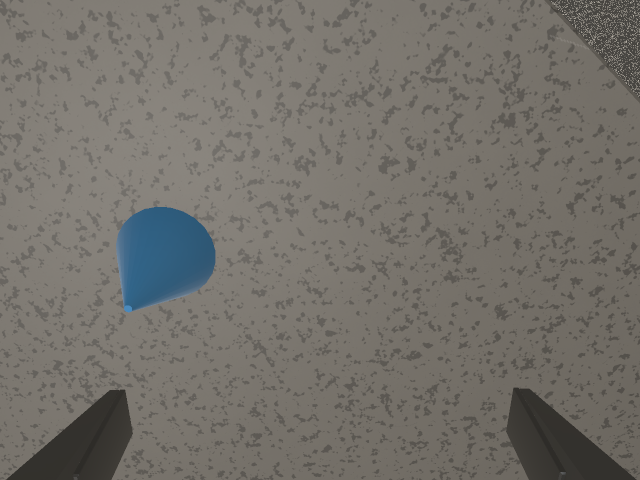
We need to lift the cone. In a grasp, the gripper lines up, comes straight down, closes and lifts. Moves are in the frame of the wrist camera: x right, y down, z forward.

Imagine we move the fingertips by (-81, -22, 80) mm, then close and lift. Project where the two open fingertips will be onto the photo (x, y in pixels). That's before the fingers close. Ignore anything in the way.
(12, 298) and (257, 297)

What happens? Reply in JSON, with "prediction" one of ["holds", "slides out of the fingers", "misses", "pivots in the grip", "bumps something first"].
{"prediction": "holds"}

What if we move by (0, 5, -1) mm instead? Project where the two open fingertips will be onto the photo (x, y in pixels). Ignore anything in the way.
(127, 429) and (511, 427)

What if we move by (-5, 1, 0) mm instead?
(111, 415) and (490, 413)
